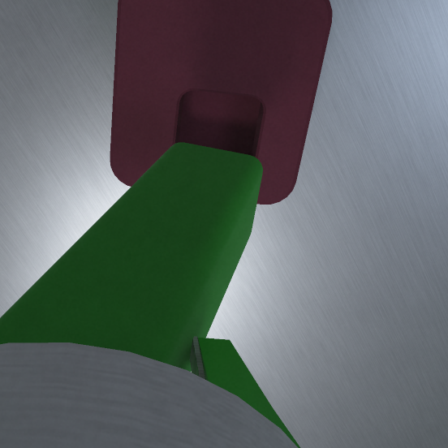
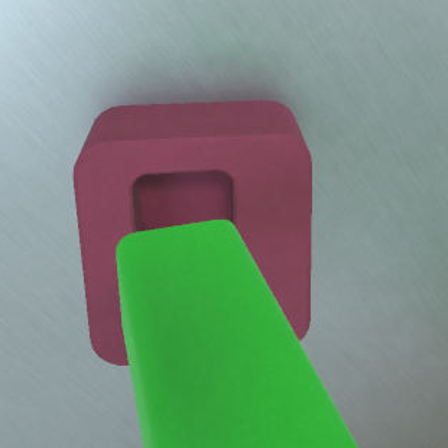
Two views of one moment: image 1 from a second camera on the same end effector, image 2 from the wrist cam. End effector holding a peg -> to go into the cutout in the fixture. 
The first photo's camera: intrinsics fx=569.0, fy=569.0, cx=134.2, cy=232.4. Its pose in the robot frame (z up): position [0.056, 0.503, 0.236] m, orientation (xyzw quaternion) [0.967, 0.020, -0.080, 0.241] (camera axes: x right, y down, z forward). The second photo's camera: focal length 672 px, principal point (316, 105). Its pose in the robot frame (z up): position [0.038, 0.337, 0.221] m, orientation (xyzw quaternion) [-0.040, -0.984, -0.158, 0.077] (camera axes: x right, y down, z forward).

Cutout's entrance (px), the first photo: (217, 134)
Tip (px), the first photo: (209, 193)
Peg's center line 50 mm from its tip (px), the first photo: (158, 270)
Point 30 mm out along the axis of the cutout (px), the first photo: (213, 163)
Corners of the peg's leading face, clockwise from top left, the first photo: (169, 139), (265, 158), (248, 245), (160, 224)
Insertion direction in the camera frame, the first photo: [0.16, -0.46, 0.87]
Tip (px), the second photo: (180, 278)
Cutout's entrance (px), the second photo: (184, 218)
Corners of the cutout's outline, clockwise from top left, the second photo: (130, 176), (232, 171), (235, 258), (137, 265)
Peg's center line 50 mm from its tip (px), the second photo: (228, 418)
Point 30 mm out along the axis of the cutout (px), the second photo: (182, 270)
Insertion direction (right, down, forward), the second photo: [-0.16, -0.30, 0.94]
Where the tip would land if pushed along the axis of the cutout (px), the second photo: (183, 203)
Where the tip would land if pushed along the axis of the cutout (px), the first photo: (215, 148)
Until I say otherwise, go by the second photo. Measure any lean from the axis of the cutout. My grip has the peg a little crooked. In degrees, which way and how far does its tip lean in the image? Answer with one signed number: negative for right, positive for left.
11°
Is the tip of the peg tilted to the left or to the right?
The tip is tilted to the left.
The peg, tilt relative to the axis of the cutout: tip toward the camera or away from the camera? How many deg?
Away, 1°
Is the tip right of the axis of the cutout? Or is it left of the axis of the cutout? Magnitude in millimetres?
Left, 0.5 mm
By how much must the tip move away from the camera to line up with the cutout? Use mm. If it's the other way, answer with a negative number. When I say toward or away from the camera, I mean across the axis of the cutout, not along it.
5.2
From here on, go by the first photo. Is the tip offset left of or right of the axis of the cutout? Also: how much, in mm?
Left, 0.1 mm
